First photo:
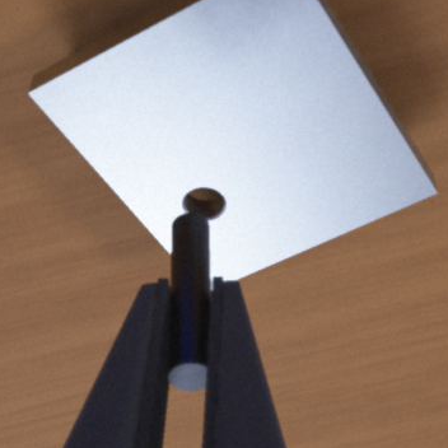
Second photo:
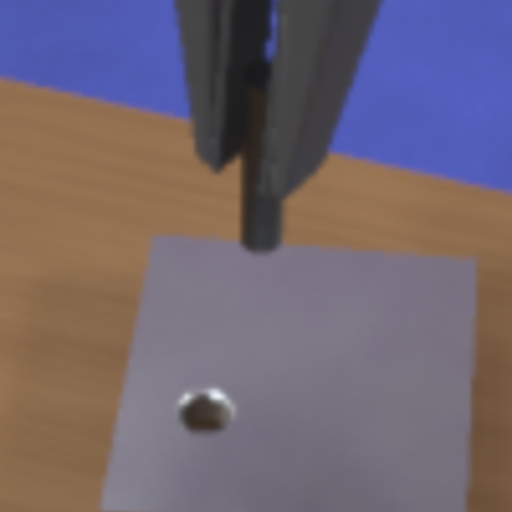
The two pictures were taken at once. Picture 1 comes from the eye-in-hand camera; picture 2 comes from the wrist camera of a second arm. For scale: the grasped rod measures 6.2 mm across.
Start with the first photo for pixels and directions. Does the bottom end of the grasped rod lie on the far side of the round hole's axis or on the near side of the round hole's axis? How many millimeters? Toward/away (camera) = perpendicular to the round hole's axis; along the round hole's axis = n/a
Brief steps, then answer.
The first photo: tip at [190, 226], round hole at [204, 204]
The second photo: tip at [261, 238], round hole at [204, 412]
Let g be the gap along the axis, d the offset away from the first photo's camera, and s the offset to the right in the first photo
s ≈ -2.2 mm
In the first photo it looks 3.7 mm out along the axis: 0.65 g + 0.76 d + 0.01 s = 3.7
In the second photo it looks 24.7 mm out along the axis: 0.67 g - 0.55 d - 0.5 s = 24.7
Solving: g = 23.1 mm, d = -14.8 mm
So: 14.8 mm to the near side

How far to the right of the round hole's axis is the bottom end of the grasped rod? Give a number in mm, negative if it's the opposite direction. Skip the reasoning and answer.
-2.2

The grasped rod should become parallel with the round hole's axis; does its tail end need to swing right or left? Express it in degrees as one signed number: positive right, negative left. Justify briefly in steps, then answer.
Tip at [190, 226]
30 mm back along its center line: [190, 374]
If it were straight, that would be at [181, 370]
The difference has a component of 9.3 px right
At about 7.18 px/mm, that's 9.3 / 7.18 = 1.3 mm
Its tail end leans asin(1.3 / 30) = 2° that way, so its tip points left
So: -2

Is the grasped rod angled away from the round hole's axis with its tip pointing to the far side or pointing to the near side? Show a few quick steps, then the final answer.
If it were straight, the grasped rod would be seen about 42° from end-on
It's seen about 44° from end-on
Its tail end leans 44 - 42 = 2° to the far side, so its tip points to the near side
So: Near side
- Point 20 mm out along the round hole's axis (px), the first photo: [200, 279]
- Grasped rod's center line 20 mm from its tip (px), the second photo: [264, 134]
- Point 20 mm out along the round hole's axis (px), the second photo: [203, 316]
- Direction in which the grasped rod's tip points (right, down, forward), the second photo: [-0.02, 0.61, 0.79]
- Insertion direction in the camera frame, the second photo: [-0.01, 0.65, 0.76]
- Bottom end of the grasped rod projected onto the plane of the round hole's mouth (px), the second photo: [259, 349]
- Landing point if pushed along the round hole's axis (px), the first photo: [195, 140]

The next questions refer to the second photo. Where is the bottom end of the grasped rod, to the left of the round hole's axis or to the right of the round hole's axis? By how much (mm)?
8.2 mm right

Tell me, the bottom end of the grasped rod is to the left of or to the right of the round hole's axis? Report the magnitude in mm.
8.2 mm right

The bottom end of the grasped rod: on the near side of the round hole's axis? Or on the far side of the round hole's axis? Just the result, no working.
Far side

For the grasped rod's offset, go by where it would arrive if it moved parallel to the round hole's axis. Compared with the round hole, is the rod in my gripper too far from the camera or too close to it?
It's too far from the camera.

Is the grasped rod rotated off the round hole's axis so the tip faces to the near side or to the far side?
Far side
